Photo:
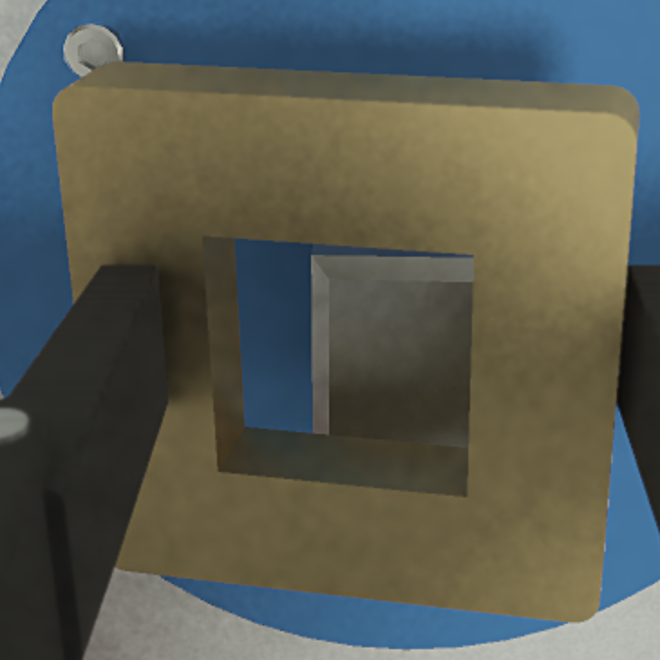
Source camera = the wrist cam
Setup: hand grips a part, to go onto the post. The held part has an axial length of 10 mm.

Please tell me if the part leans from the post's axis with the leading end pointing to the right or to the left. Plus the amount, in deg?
Right, 10.9°
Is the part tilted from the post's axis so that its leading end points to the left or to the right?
Right
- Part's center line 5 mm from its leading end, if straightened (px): [358, 349]
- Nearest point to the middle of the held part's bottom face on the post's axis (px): [427, 401]
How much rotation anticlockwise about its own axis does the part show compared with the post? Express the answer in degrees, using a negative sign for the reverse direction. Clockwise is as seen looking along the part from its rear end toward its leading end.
+1.0
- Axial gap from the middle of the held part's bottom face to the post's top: 7.3 mm
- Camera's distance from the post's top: 15.0 cm
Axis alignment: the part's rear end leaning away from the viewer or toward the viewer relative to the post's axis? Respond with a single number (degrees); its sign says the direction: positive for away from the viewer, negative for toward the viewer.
+0.3
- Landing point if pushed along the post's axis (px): [361, 300]
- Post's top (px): [426, 370]
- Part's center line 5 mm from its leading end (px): [348, 349]
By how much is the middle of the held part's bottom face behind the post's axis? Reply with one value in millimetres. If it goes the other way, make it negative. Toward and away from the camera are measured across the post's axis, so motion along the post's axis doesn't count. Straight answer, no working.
-8.5
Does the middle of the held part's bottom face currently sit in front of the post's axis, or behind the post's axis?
In front
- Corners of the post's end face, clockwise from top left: [329, 279], [528, 283], [517, 456], [329, 453]
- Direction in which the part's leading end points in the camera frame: [0.19, -0.43, 0.88]
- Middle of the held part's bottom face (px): [359, 328]
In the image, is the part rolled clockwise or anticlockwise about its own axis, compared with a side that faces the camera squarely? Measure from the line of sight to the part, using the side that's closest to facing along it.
Anticlockwise
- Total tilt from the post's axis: 10.9°
